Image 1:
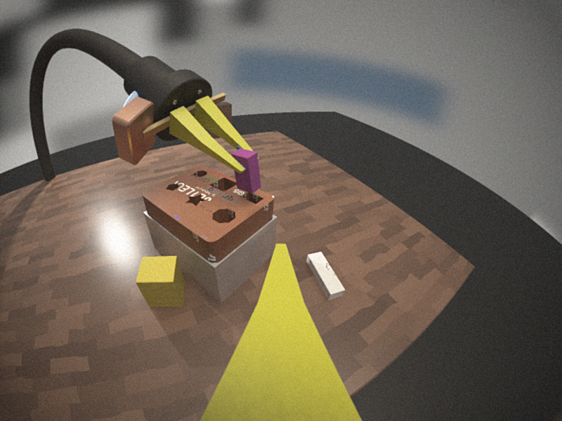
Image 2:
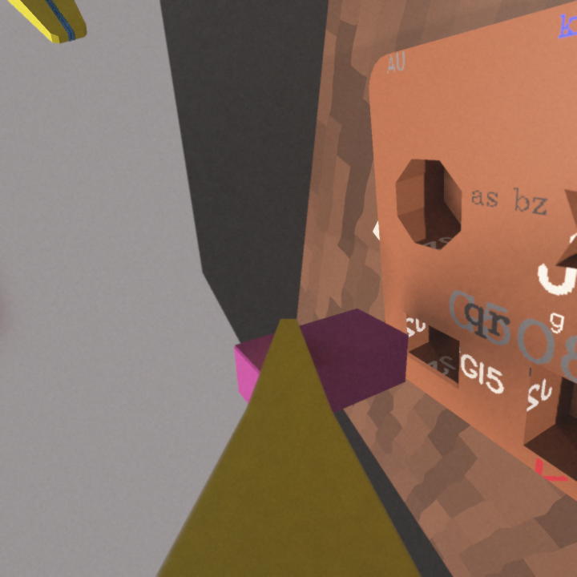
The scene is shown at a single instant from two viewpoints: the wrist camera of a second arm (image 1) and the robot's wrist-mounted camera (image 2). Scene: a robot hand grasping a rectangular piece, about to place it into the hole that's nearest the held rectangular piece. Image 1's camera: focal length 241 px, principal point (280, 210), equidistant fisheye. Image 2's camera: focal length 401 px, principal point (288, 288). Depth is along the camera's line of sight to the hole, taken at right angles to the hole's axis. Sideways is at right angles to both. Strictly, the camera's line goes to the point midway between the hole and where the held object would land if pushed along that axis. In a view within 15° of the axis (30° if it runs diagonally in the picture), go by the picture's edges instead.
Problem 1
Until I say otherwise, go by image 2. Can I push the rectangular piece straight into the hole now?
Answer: Not yet. Tilt the rectangular piece's tail end 3° toward the bottom of the picture and 8° further from the camera, pivoting on its tip. Move the rectangular piece 7 mm toward the bottom of the picture and 4 mm further from the camera. Then guide it straight in.
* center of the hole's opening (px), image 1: (252, 197)
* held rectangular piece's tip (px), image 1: (249, 187)
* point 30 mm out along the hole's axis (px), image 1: (252, 173)
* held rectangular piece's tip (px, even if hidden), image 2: (381, 342)
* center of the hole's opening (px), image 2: (428, 348)
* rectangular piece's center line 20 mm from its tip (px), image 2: (325, 362)
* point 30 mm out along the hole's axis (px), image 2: (350, 386)
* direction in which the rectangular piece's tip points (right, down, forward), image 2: [0.87, -0.21, 0.45]
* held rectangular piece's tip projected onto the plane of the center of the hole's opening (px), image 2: (423, 323)
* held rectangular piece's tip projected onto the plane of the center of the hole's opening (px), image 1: (249, 200)

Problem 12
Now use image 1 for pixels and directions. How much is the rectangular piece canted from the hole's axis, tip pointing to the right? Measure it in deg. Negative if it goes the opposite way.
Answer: 8
